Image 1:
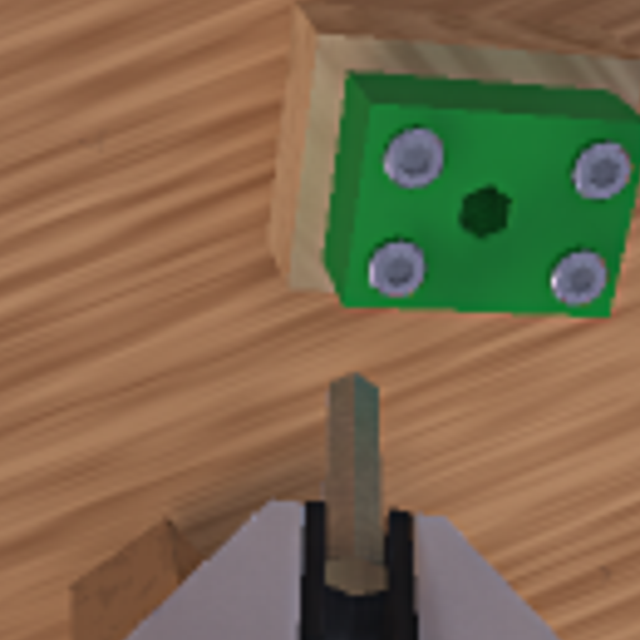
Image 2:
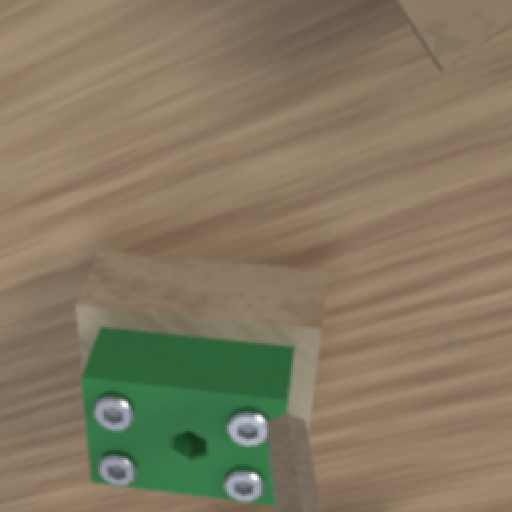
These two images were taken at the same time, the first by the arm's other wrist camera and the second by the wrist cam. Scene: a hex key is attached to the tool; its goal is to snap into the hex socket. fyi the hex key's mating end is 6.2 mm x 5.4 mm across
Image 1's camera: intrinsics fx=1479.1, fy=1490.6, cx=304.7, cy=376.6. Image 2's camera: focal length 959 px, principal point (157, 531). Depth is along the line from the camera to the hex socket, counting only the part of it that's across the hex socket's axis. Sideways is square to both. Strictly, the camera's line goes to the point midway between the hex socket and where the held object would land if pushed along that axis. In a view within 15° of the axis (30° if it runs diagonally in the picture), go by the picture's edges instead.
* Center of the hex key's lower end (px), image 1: (352, 395)
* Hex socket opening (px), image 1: (486, 213)
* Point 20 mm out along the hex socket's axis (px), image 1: (539, 280)
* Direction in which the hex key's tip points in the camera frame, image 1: [0.03, -0.42, 0.91]
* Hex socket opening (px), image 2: (189, 446)
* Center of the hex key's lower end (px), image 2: (285, 427)
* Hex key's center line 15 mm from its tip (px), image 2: (296, 502)
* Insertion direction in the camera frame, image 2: [0.19, -0.73, 0.66]
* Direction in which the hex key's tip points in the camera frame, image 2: [-0.01, -0.74, 0.67]
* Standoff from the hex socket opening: 12.5 mm
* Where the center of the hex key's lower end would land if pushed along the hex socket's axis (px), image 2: (293, 373)
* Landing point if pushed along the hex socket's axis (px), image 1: (331, 347)
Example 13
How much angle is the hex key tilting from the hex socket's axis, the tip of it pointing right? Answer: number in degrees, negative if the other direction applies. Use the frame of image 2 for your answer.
-11
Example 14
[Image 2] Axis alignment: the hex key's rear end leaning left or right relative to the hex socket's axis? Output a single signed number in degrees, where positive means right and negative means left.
11
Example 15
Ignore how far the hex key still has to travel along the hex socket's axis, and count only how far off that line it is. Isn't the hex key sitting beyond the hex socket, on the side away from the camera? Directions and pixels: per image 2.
No
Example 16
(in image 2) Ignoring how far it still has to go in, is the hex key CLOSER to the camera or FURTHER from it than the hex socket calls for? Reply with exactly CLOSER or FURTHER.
CLOSER
